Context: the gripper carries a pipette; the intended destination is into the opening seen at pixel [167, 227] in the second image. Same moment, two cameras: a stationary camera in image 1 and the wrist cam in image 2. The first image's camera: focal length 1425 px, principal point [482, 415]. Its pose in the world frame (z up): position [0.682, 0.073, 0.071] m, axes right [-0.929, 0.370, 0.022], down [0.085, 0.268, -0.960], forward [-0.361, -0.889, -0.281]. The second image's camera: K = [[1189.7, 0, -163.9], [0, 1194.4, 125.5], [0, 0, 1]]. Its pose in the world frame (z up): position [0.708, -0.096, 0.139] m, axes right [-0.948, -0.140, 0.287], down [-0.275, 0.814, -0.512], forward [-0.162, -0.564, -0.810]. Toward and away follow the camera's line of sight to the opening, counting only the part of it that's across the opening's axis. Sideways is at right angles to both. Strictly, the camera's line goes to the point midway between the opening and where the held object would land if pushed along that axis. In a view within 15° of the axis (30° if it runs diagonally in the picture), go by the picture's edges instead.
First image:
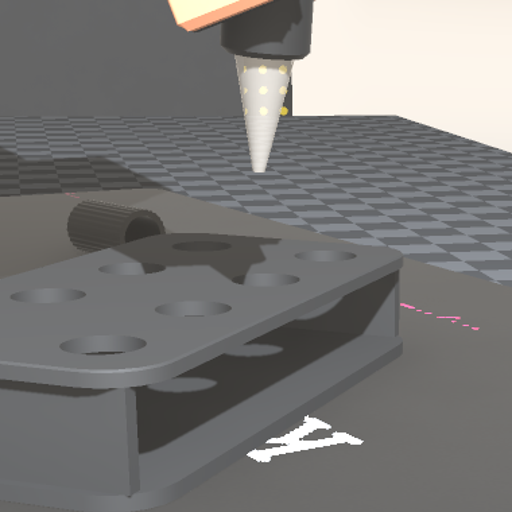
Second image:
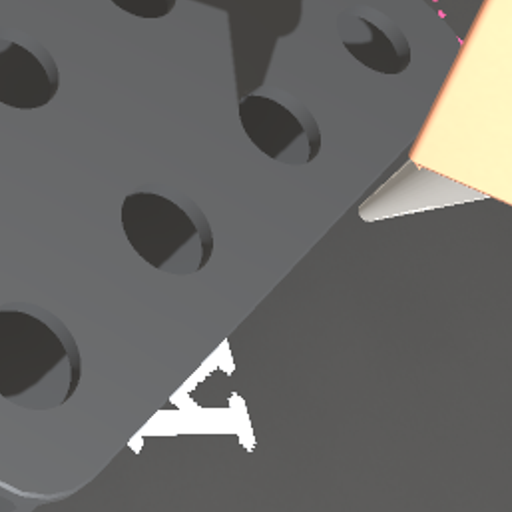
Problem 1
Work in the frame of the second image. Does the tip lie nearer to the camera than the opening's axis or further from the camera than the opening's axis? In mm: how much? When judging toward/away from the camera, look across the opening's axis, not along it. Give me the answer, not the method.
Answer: Further, 2 mm
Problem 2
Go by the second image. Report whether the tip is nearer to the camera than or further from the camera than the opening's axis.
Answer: Further
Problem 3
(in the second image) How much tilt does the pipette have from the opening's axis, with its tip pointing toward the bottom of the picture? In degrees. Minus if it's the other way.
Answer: -6
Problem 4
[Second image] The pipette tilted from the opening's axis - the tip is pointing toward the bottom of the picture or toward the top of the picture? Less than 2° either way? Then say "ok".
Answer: Up
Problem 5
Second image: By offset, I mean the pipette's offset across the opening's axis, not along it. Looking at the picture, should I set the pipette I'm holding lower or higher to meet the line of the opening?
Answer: higher
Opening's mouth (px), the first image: [193, 308]
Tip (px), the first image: [258, 171]
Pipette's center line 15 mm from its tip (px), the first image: [263, 83]
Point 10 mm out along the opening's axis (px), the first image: [191, 253]
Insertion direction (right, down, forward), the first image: [-0.02, 0.96, 0.28]
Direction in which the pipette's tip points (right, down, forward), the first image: [-0.11, 0.93, 0.35]
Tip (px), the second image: [365, 213]
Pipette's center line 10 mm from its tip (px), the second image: [430, 180]
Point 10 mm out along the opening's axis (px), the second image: [207, 192]
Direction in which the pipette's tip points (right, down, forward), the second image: [-0.32, 0.41, 0.85]
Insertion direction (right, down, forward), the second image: [-0.29, 0.51, 0.81]
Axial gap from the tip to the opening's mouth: 25 mm
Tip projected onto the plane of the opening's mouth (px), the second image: [242, 300]
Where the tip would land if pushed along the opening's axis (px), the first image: [261, 314]
